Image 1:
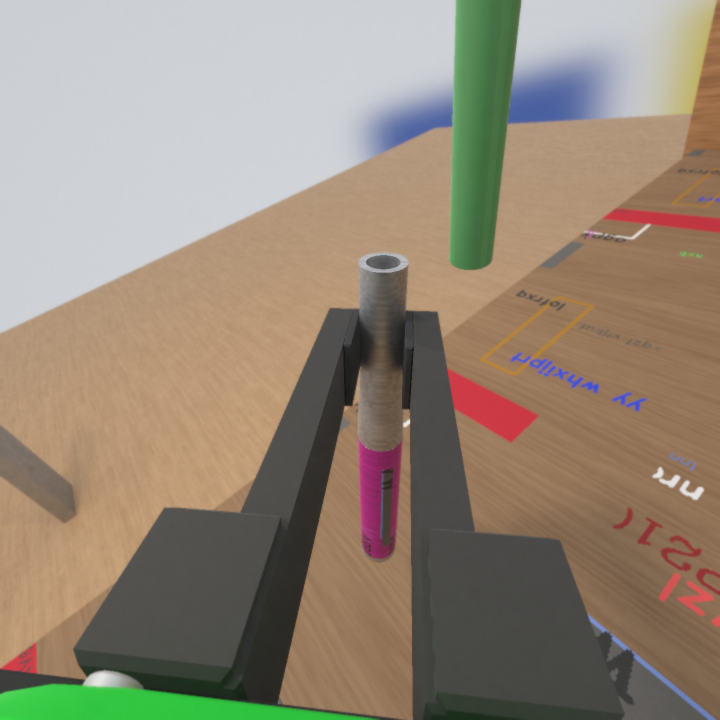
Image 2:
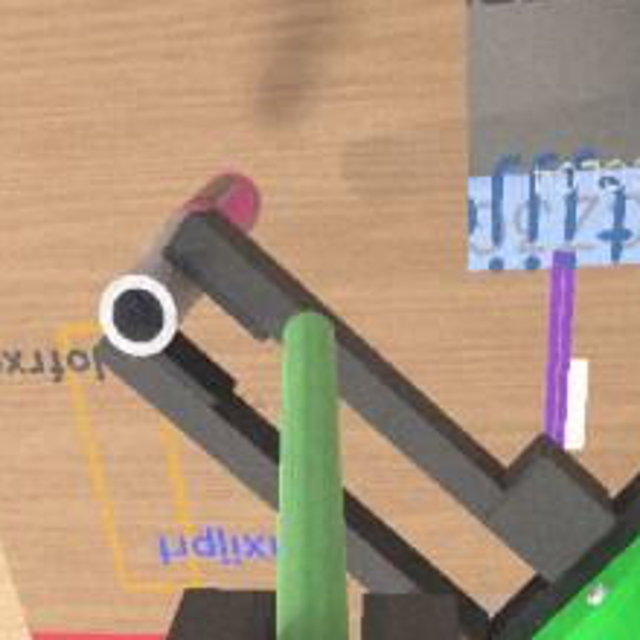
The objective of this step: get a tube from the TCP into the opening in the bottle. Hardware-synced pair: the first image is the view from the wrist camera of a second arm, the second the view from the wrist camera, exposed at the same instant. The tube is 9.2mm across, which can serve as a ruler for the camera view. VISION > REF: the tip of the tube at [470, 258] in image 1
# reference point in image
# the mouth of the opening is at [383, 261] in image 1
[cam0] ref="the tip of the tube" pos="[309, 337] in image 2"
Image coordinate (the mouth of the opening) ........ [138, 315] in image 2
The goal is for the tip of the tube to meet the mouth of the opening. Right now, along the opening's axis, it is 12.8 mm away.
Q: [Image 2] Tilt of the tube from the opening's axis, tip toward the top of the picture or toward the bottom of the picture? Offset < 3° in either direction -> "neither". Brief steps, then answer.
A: Tip at [309, 337]
50 mm back along its center line: [310, 475]
If it were straight, that would be at [289, 417]
The difference has a component of 60.0 px toward the bottom of the picture
At about 6.77 px/mm, that's 60.0 / 6.77 = 8.9 mm
Its rear end leans asin(8.9 / 50) = 10° that way, so its tip points toward the top of the picture
Answer: up

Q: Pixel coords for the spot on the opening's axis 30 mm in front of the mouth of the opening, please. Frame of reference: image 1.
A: [385, 148]

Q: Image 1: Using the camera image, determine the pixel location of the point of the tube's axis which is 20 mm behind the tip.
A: [477, 163]

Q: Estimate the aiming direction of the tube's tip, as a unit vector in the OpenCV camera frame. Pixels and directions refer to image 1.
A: [0.13, 0.69, 0.71]

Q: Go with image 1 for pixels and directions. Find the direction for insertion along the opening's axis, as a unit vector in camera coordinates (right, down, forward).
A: [0.02, 0.80, 0.60]

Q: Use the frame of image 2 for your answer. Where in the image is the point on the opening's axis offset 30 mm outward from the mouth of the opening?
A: [106, 354]

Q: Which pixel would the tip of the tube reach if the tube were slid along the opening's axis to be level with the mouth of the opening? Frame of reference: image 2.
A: [313, 321]

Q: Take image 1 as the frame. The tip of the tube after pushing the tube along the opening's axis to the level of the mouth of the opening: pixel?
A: [462, 309]
